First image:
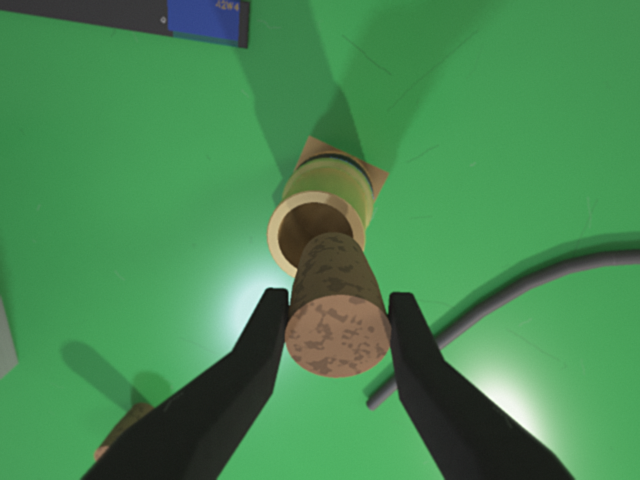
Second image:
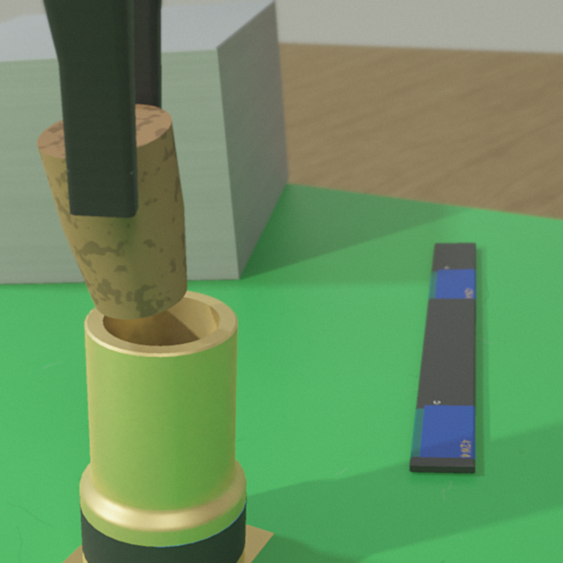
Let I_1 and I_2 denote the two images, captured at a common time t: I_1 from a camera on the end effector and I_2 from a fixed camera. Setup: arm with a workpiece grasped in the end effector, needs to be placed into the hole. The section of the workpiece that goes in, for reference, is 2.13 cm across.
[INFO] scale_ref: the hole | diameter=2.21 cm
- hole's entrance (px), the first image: (315, 239)
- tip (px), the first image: (332, 259)
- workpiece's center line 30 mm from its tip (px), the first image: (338, 332)
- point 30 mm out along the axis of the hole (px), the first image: (299, 284)
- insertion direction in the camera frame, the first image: [0.11, -0.34, 0.93]
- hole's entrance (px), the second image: (161, 319)
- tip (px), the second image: (141, 293)
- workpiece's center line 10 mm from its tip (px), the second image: (130, 245)
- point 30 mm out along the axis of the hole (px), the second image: (159, 166)
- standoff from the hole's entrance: 0.77 cm
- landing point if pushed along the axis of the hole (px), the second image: (141, 332)
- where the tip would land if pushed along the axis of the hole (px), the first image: (334, 249)
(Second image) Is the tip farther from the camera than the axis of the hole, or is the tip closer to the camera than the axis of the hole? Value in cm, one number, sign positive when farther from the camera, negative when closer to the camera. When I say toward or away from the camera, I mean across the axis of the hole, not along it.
-0.52
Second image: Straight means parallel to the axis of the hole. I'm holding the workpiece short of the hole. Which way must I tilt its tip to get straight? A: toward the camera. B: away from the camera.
A
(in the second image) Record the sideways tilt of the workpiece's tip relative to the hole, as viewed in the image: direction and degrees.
Right, 10°
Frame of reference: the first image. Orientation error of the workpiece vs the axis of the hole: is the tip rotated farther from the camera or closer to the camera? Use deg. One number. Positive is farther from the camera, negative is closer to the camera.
-7
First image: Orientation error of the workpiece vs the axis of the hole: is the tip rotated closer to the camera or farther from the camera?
closer
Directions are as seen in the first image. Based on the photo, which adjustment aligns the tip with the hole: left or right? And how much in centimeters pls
left, 0.62 cm
